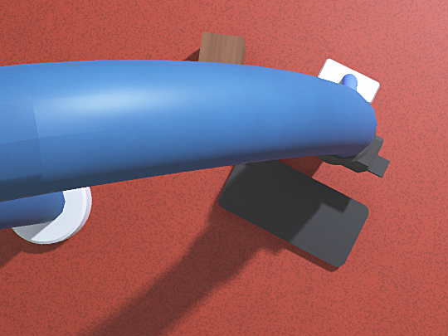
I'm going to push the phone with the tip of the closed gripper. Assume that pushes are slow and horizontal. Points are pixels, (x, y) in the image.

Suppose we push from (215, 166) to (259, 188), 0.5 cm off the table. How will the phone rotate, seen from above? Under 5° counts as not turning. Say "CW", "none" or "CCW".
none
